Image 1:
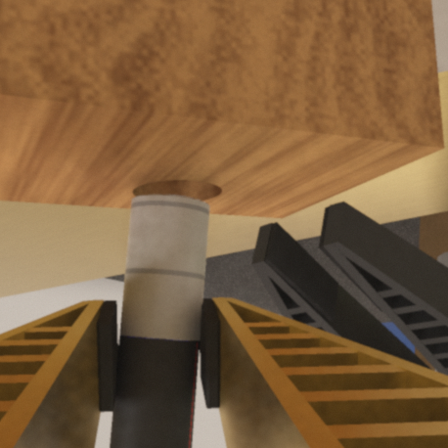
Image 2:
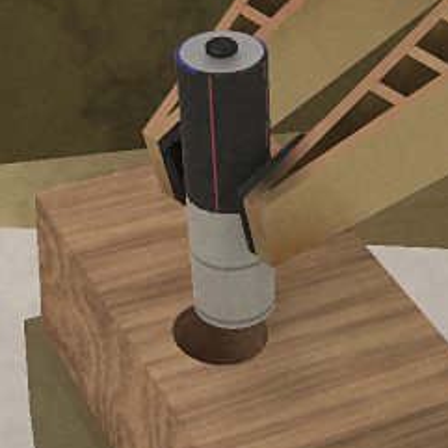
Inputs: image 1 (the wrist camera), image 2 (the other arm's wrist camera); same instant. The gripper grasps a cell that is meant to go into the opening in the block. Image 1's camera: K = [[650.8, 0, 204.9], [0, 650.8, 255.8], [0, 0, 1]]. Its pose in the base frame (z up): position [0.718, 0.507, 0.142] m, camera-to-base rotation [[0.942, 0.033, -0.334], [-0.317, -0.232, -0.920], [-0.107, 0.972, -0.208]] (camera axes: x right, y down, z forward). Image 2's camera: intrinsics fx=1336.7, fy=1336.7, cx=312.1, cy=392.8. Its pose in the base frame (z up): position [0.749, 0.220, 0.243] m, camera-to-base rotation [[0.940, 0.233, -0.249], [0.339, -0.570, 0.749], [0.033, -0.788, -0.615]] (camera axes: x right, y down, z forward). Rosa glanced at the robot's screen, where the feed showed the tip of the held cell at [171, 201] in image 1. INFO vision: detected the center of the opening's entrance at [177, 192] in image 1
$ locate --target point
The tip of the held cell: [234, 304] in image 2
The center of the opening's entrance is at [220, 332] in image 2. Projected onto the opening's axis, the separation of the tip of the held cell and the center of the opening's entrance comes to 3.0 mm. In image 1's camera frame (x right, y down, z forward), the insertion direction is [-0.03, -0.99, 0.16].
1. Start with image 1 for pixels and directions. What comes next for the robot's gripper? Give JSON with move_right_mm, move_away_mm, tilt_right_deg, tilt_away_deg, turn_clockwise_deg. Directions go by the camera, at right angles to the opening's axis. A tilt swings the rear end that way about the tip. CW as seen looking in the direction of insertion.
{"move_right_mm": 1.2, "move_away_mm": 4.7, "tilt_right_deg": 6, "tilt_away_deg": -3, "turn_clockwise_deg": 0}
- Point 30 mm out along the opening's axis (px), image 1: [180, 351]
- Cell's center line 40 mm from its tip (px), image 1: [152, 426]
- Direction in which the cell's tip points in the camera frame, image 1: [0.07, -0.99, 0.12]
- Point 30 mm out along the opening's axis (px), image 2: [230, 196]
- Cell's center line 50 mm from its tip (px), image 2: [221, 51]
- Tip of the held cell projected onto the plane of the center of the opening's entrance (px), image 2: [233, 316]
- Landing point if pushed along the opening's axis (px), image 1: [170, 185]

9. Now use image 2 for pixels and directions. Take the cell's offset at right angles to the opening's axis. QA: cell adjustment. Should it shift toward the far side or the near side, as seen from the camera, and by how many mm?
Near side, 4.4 mm

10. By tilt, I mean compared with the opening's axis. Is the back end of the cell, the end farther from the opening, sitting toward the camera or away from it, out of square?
Away from it

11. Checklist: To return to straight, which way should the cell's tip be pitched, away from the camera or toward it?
The tip should be pitched 2° away from the camera.
